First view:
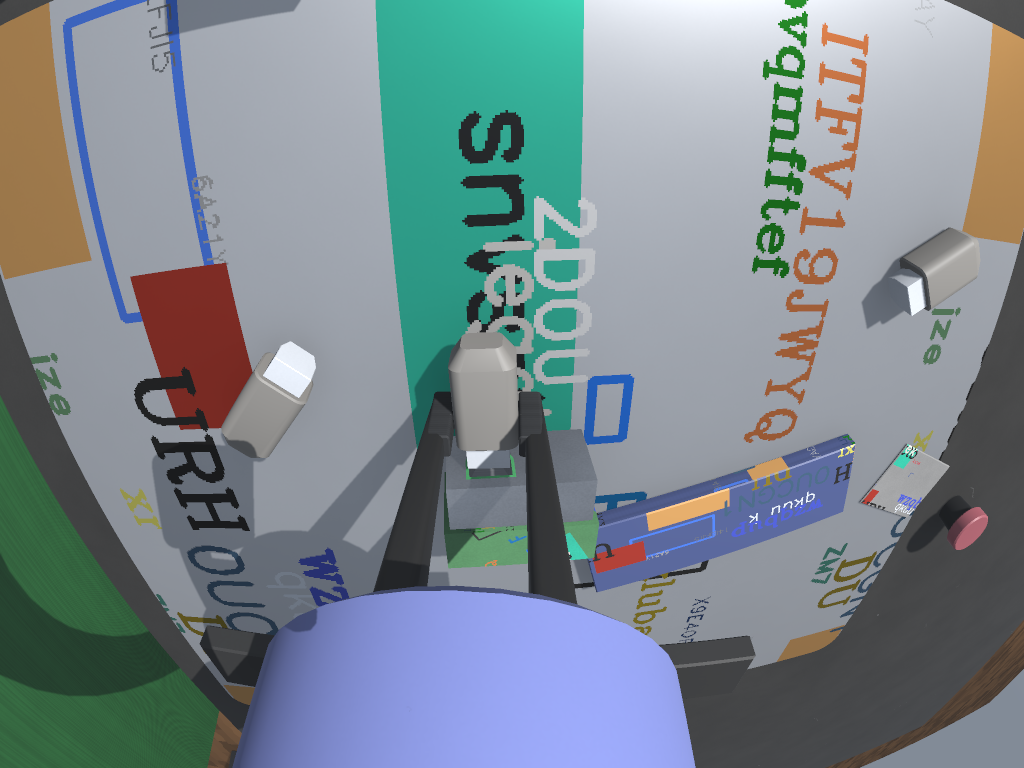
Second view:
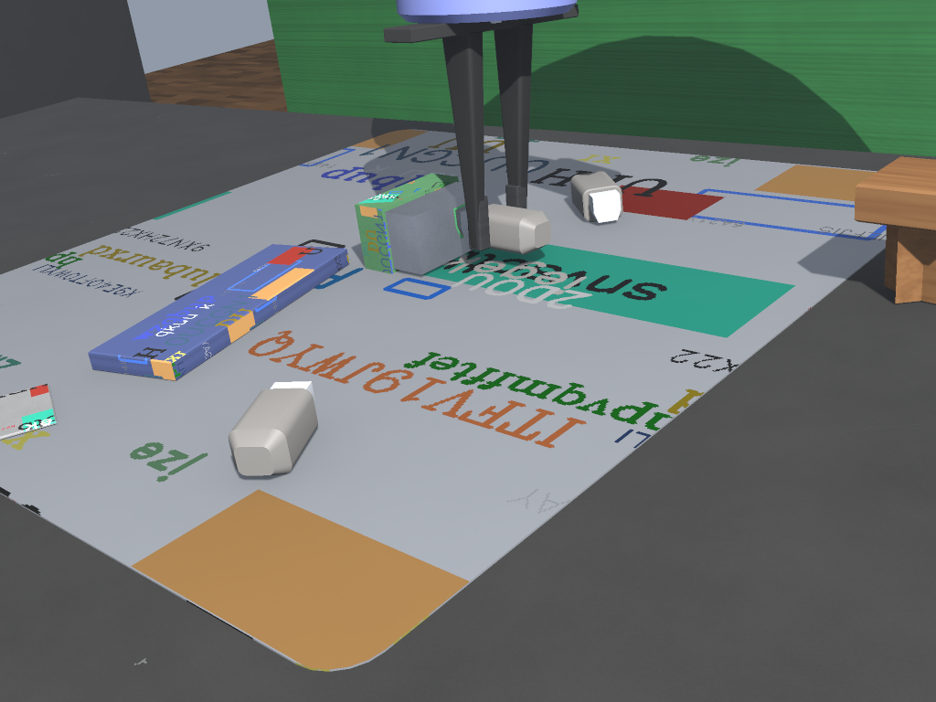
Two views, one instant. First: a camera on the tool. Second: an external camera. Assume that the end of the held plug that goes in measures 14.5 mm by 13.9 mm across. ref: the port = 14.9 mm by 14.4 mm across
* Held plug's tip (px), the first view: x=489, y=456
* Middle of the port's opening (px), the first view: x=489, y=462
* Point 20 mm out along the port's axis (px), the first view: x=488, y=416
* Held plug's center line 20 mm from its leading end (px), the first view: x=486, y=409
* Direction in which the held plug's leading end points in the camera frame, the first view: [0.03, 0.86, 0.52]
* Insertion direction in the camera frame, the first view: [0.00, 0.85, 0.53]
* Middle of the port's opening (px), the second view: x=466, y=219
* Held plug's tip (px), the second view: x=470, y=222
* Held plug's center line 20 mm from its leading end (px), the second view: x=501, y=227
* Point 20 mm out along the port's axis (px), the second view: x=497, y=224
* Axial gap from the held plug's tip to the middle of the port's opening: 2.0 mm
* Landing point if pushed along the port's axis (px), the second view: x=467, y=221
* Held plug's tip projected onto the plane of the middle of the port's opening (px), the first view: x=489, y=460
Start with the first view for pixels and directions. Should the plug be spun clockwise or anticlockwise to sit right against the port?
anticlockwise
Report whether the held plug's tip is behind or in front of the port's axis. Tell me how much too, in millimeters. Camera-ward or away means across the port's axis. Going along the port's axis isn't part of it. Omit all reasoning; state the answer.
1.2 mm behind
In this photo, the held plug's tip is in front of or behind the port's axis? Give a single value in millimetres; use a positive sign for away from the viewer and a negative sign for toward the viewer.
1.2
